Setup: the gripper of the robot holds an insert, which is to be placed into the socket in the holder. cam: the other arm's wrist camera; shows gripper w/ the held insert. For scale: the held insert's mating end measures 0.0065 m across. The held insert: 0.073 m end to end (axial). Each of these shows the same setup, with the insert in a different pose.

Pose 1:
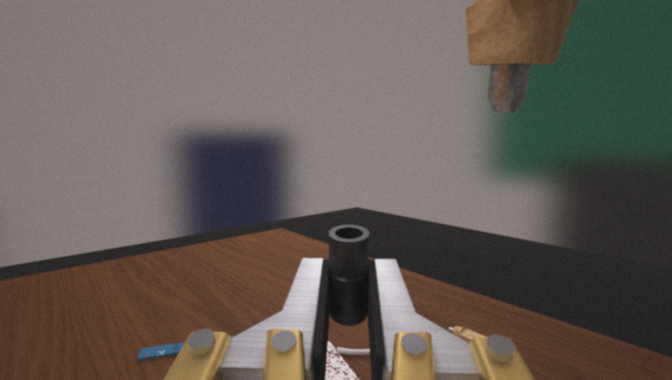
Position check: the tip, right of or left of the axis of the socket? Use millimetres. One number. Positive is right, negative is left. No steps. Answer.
30.3
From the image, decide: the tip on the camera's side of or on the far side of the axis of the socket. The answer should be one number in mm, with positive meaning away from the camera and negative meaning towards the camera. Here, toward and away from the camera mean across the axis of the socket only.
-3.4
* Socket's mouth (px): (349, 232)
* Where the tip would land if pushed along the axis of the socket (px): (484, 252)

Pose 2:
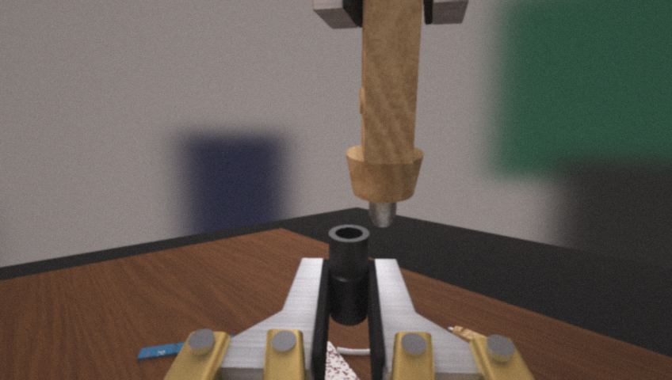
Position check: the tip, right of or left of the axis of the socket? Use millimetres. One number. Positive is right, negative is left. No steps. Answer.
7.9
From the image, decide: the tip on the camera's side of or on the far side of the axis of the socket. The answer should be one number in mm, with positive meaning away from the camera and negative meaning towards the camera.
1.0
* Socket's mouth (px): (349, 232)
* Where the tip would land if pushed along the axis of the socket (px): (381, 232)
